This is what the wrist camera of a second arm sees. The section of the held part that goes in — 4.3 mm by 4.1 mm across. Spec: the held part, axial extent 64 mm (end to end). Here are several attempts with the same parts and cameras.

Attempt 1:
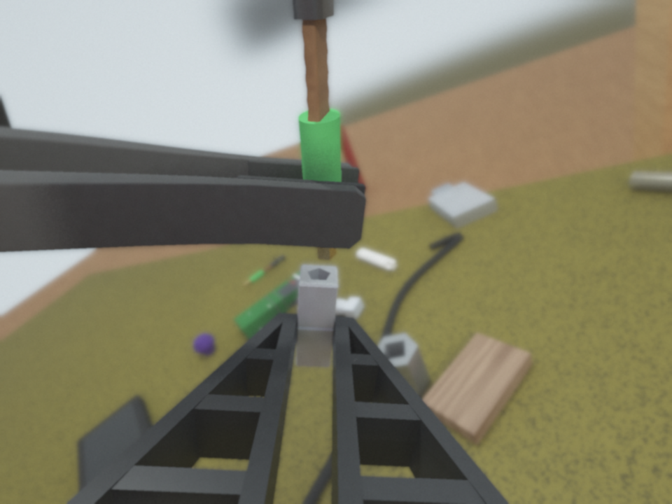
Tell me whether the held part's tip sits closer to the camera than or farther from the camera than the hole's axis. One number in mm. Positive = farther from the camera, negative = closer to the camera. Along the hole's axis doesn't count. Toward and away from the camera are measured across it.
1.6

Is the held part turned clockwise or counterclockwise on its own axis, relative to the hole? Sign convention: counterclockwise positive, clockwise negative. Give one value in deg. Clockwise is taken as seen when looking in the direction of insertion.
-15

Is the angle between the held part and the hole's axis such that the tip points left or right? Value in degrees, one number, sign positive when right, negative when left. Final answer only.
6
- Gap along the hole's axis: 3.9 mm

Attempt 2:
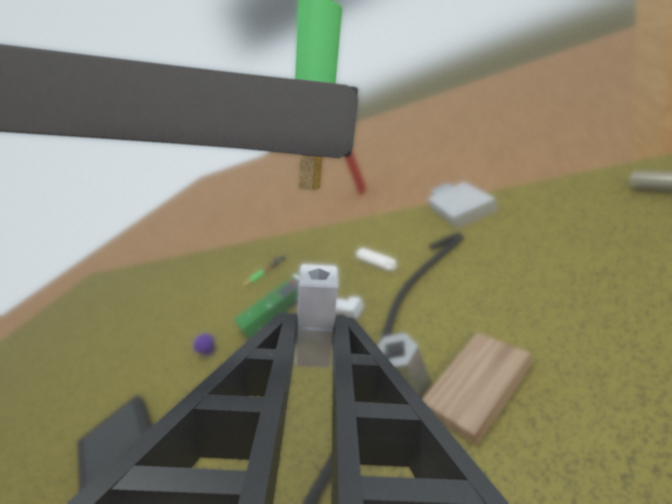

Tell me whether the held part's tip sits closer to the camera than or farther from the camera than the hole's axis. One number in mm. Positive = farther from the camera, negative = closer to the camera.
-0.1

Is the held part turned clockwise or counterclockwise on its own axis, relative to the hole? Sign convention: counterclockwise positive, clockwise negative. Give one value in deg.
-17

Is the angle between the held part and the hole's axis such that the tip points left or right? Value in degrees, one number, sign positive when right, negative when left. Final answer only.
-1
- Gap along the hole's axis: 19.1 mm

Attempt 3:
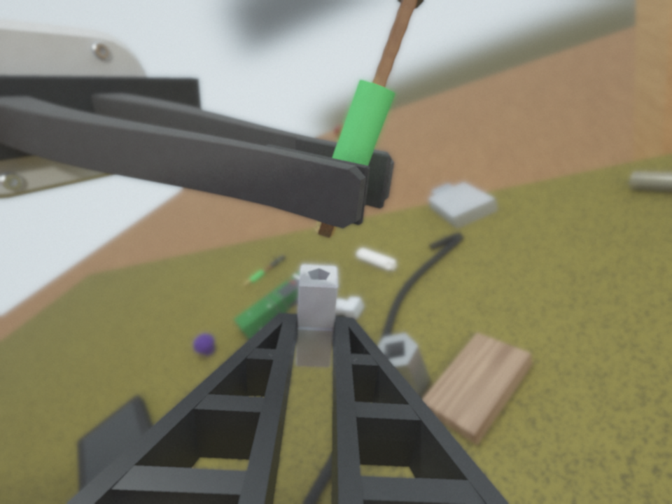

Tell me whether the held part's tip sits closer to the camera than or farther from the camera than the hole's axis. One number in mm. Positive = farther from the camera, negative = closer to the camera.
1.0

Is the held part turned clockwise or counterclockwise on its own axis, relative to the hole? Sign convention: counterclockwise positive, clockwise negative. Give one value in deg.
-2

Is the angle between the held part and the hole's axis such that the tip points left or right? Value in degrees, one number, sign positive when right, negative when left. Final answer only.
-15
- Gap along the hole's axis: 9.3 mm

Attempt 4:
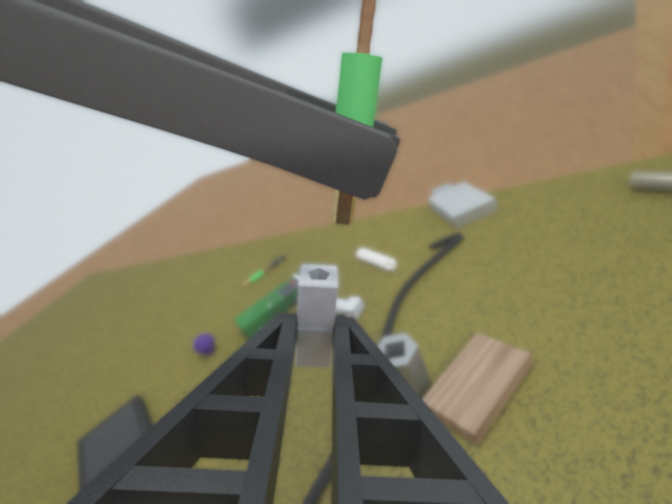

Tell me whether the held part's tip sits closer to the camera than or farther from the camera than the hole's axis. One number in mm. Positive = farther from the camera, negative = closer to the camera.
0.1

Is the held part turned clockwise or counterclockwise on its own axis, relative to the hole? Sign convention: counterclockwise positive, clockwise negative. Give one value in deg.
-2

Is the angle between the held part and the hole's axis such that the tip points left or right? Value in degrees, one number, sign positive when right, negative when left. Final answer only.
-1
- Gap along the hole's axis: 12.7 mm

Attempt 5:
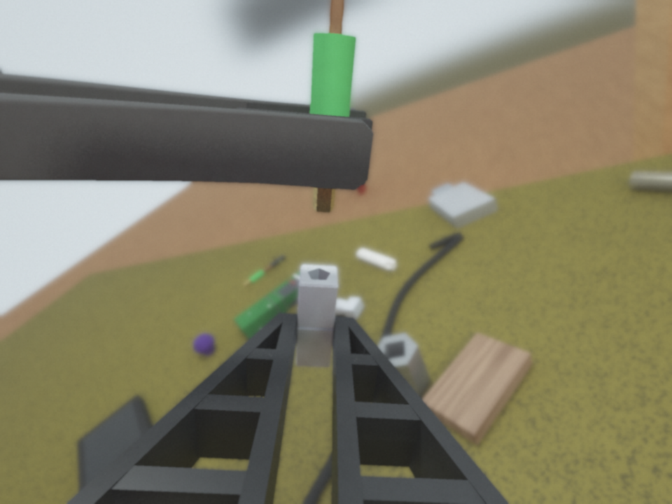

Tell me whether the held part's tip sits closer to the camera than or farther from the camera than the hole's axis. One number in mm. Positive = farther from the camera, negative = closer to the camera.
0.0

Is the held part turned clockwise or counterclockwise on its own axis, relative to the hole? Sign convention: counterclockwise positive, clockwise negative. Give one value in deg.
0

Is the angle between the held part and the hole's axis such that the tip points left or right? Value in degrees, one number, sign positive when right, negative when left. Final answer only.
0
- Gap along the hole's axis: 15.0 mm

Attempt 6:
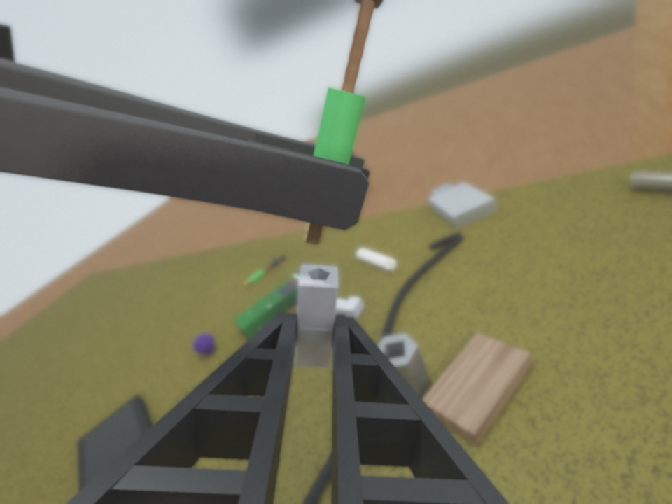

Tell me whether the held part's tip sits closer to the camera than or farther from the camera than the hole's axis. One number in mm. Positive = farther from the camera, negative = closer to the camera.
1.2

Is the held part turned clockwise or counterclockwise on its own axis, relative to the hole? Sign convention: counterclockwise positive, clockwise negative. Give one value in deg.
-1

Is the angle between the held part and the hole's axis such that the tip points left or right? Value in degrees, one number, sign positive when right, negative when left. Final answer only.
-9
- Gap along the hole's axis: 7.4 mm

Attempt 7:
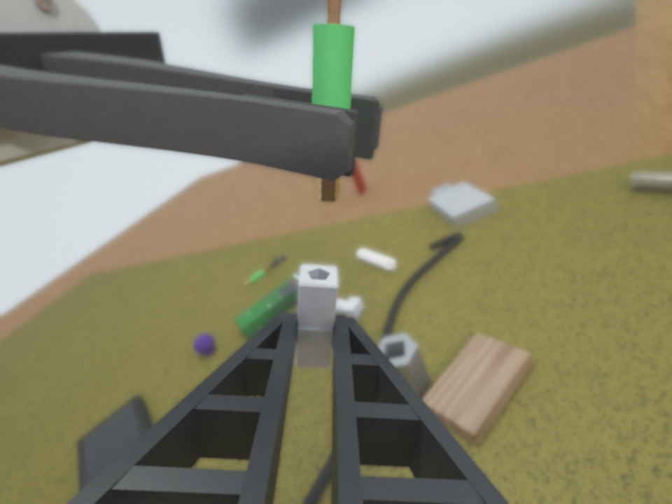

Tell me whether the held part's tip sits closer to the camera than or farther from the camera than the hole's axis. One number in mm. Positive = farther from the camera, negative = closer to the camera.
2.3

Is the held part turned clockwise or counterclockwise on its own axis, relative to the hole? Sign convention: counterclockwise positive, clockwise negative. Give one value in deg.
-2

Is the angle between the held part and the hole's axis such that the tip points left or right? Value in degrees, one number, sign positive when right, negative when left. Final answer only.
2
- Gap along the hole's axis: 16.4 mm

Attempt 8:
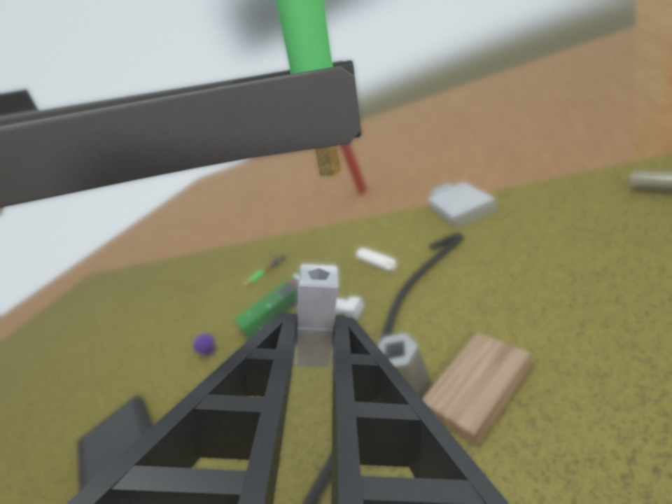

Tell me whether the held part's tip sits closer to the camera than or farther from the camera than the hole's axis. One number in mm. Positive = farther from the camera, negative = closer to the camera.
1.7

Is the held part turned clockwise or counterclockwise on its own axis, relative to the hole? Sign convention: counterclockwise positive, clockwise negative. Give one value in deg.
-19

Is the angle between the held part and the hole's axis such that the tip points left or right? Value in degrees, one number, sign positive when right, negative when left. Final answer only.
13
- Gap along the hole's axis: 21.8 mm
